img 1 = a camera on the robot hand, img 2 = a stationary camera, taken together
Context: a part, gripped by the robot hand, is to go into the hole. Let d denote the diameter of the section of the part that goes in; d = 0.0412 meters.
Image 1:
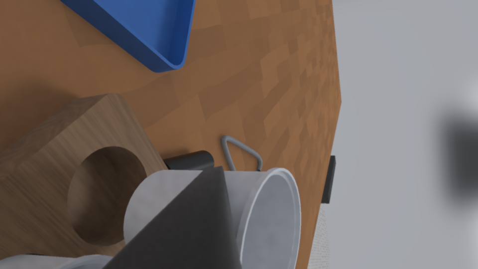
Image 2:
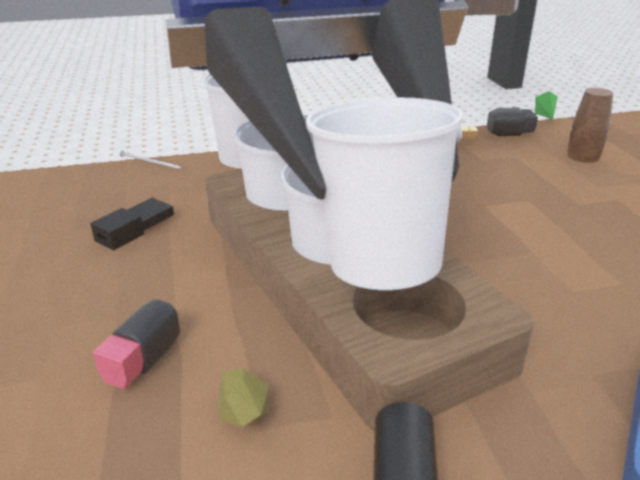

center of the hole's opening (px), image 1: (114, 194)
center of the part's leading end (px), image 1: (162, 215)
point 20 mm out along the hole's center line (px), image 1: (147, 196)
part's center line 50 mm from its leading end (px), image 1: (262, 238)
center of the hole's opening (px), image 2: (408, 302)
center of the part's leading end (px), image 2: (386, 261)
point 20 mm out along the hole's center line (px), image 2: (412, 260)
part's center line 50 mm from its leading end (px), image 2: (383, 131)
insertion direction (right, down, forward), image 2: [0.00, 0.85, 0.53]
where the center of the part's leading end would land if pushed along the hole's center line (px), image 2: (382, 309)
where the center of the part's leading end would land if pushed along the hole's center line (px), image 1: (125, 212)
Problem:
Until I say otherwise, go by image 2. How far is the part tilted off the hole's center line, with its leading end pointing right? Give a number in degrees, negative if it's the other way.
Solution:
+4.3
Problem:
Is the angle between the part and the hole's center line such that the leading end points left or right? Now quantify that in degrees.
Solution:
right, 4.3 degrees
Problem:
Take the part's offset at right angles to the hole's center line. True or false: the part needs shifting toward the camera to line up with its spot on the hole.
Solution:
False
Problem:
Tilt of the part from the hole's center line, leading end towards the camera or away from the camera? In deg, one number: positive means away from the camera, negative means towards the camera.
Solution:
-6.0
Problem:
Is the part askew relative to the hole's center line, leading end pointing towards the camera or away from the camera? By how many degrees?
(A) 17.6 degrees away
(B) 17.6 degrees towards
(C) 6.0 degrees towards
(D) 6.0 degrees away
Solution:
C
